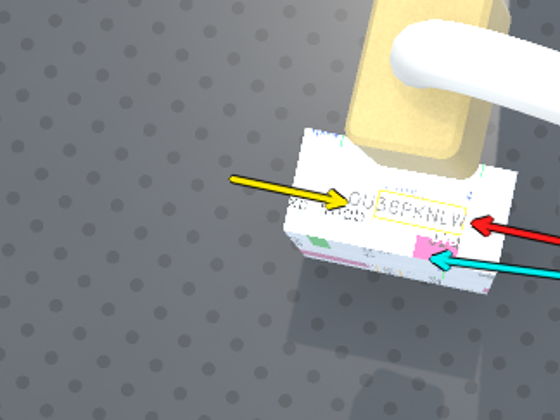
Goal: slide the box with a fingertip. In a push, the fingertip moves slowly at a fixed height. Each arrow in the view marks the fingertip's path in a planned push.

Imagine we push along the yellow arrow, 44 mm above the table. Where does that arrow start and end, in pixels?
From (232, 179) to (343, 202)

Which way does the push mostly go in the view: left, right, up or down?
right

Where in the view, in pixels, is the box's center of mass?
(403, 217)

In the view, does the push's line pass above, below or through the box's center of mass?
Through it

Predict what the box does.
It slides along with almost no turn.
